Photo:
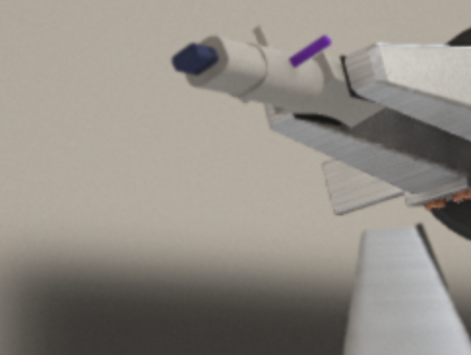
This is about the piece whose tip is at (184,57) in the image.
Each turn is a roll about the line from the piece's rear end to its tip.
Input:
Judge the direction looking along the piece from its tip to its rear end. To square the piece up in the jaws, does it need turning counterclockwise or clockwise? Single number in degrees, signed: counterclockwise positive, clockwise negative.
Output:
-10
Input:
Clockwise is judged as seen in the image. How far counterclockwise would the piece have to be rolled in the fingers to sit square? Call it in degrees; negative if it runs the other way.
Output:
-10
